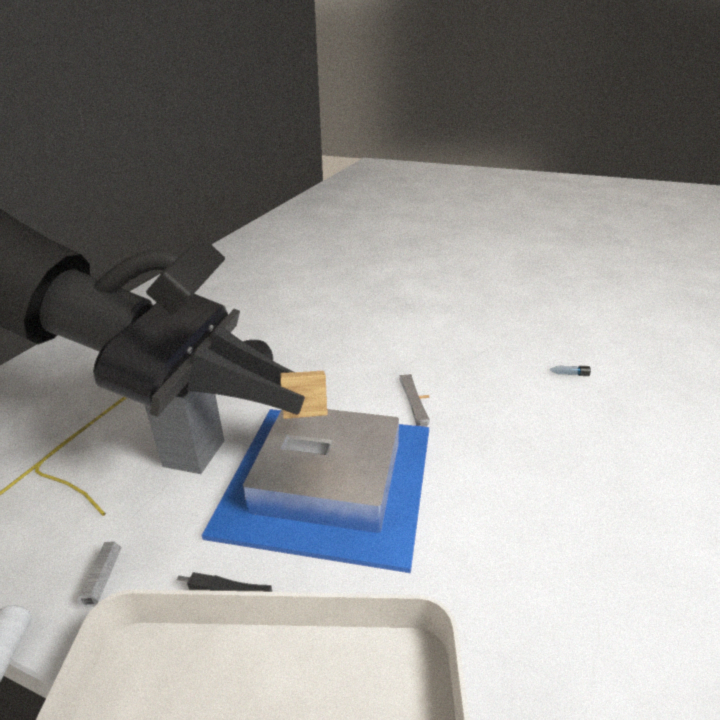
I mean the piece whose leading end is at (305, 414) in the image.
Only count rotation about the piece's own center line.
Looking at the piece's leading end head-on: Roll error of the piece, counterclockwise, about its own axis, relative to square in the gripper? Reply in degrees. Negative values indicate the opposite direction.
-21.2
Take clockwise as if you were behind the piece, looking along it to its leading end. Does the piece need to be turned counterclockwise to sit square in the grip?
No
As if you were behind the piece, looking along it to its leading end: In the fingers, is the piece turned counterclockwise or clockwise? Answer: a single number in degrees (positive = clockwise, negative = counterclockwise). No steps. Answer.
-21.2
